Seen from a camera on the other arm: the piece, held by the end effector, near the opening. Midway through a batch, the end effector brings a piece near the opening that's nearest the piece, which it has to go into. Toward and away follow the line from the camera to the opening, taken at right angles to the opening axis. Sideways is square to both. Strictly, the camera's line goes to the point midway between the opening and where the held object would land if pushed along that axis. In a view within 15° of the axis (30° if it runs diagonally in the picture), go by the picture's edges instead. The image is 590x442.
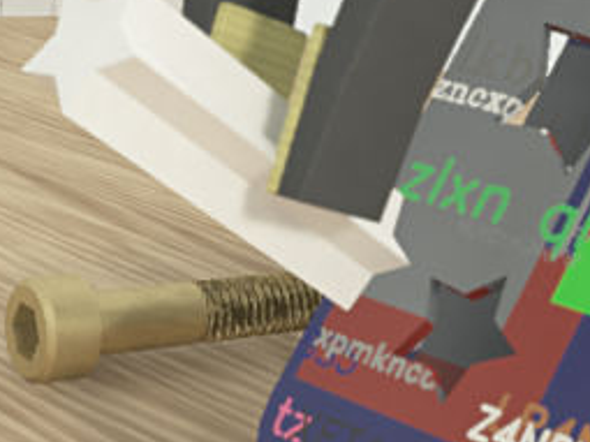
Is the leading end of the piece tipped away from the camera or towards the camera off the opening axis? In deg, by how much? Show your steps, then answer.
If it were straight, the piece would be seen about 43° from end-on
It's seen about 41° from end-on
Its back end leans 43 - 41 = 2° towards the camera, so its leading end points away from the camera
Answer: Away, 2°

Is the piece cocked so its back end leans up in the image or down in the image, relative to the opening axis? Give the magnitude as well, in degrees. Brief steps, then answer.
Leading end at (360, 247)
50 mm back along its center line: (173, 108)
If it were straight, that would be at (178, 90)
The difference has a component of 16.2 px down in the image
At about 7.08 px/mm, that's 16.2 / 7.08 = 2.3 mm
Its back end leans asin(2.3 / 50) = 3° that way, so its leading end points up in the image
Answer: Down, 3°

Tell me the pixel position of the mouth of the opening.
(456, 332)

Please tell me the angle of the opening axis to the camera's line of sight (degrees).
39°

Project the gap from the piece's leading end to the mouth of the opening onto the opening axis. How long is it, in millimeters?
33.7 mm

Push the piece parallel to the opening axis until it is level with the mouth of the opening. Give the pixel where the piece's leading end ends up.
(460, 334)
